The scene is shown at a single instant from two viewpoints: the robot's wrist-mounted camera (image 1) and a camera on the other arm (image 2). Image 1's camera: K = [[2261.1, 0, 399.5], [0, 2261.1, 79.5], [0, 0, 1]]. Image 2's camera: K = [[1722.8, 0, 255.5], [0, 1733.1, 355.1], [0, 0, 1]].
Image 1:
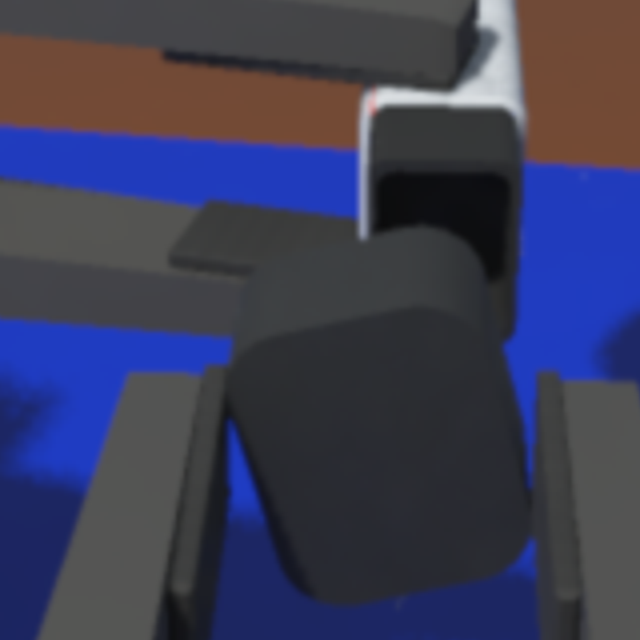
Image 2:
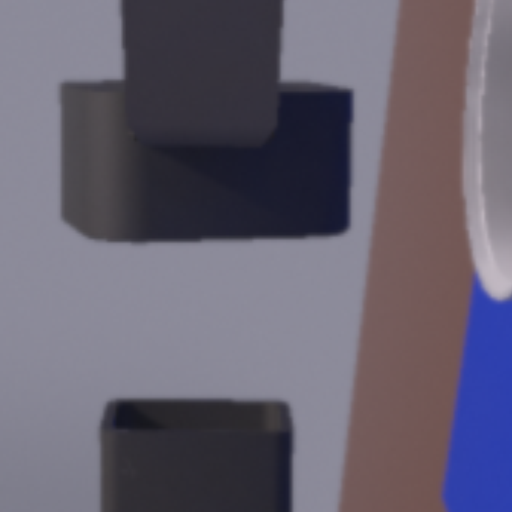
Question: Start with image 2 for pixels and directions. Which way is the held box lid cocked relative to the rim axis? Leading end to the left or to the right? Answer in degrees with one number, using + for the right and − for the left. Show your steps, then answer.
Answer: Leading end at (203, 225)
10 mm back along its center line: (204, 117)
If it were straight, that would be at (204, 117)
The difference has a component of 0.0 px to the right
At about 10.88 px/mm, that's 0.0 / 10.88 = 0.0 mm
Its rear end leans asin(0.0 / 10) = 0° that way
Answer: 0
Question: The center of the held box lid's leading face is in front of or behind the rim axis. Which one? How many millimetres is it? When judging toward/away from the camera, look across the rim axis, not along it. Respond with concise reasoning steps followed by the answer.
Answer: Image 2: leading end at (203, 225), rim at (197, 415)
Image 1: leading end at (383, 372), rim at (442, 254)
Let g be the gap along the axis, d the offset away from image 2's camera, and s the offset to the right in image 2
s ≈ 0.5 mm
In image 2 it looks 17.5 mm out along the axis: 0.97 g + 0.24 d = 17.5
In image 1 it looks -4.8 mm across the axis (right is positive): 1.0 d - 0.02 s = -4.8
Solving: g = 19.2 mm, d = -4.8 mm
Answer: 4.8 mm in front
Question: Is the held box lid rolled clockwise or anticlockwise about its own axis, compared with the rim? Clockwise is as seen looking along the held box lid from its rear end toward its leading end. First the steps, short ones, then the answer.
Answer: Across its leading end, its midline runs from (71, 229) to (330, 222)
Matched to the rim, that would run from (69, 224) to (336, 227)
So it's rolled about 15° anticlockwise
Answer: anticlockwise
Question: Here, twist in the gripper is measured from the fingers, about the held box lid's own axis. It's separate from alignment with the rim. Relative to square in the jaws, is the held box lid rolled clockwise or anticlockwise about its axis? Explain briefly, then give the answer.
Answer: Across its leading end, its midline runs from (71, 229) to (330, 222)
Square in the fingers, that would run from (69, 224) to (336, 227)
So it's rolled about 15° anticlockwise
Answer: anticlockwise
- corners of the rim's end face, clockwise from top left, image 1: (366, 158), (523, 161), (516, 346), (364, 343)
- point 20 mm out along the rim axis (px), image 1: (443, 372)
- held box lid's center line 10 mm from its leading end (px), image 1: (381, 440)
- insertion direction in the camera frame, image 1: [0.01, -0.40, 0.91]
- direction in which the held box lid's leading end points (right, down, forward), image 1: [0.01, -0.40, 0.91]
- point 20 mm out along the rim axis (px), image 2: (198, 211)
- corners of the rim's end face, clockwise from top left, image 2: (107, 398), (289, 399), (294, 433), (98, 432)
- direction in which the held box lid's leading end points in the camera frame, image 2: [-0.01, 0.98, 0.21]
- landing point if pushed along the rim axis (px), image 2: (202, 427)
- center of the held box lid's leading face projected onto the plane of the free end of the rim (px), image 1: (388, 258)
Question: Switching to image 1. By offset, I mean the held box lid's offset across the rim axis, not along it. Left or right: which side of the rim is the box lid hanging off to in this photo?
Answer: left
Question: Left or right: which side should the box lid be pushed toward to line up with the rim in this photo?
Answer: right
